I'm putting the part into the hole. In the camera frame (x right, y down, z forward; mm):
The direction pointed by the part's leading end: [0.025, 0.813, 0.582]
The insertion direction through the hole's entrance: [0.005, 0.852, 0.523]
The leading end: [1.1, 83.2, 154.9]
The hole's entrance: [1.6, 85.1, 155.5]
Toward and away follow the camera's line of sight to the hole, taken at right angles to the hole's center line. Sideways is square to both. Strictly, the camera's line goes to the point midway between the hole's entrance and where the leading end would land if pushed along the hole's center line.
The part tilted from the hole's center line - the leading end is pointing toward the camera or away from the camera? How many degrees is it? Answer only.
away, 4°
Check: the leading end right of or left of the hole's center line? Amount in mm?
0 mm
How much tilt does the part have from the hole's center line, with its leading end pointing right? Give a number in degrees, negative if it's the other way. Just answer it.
1
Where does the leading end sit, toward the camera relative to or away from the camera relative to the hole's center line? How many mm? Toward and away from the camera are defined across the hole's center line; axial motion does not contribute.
away, 1 mm
